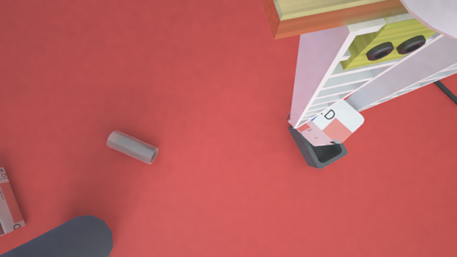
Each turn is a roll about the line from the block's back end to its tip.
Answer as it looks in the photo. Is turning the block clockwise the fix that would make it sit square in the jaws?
Yes

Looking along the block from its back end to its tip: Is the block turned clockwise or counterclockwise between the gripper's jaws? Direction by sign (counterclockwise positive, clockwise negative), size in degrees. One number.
31

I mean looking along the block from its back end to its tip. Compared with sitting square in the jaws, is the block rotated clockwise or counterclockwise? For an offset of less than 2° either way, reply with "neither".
Counterclockwise

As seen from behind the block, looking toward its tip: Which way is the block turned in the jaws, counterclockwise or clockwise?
Counterclockwise
